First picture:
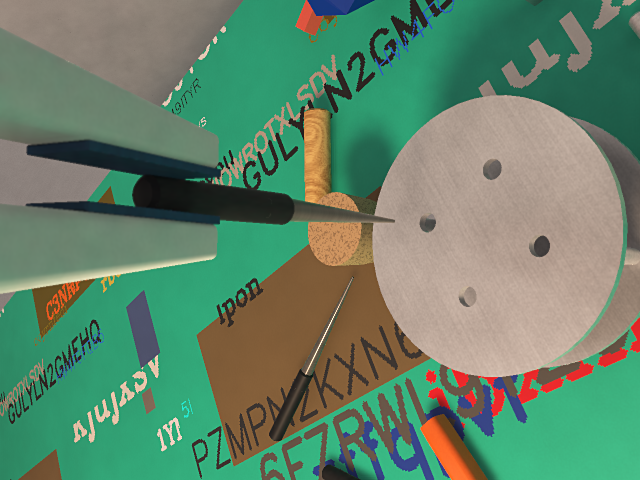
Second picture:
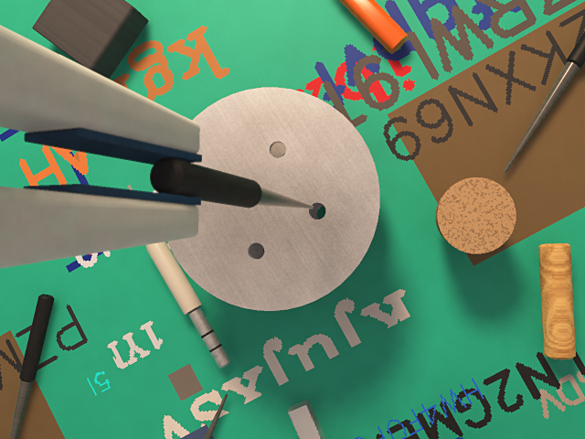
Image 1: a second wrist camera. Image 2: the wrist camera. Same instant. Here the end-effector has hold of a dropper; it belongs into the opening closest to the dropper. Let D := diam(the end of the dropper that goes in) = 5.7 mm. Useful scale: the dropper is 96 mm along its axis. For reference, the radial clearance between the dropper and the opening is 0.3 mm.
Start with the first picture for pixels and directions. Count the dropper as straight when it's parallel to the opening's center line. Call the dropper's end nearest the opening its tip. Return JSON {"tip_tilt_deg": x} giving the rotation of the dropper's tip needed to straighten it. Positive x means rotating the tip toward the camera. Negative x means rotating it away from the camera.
{"tip_tilt_deg": 11}
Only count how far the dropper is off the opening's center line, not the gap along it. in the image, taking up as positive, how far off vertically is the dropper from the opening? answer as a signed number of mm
-1 mm
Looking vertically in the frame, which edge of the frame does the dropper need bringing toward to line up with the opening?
The top edge
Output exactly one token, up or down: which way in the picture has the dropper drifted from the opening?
down
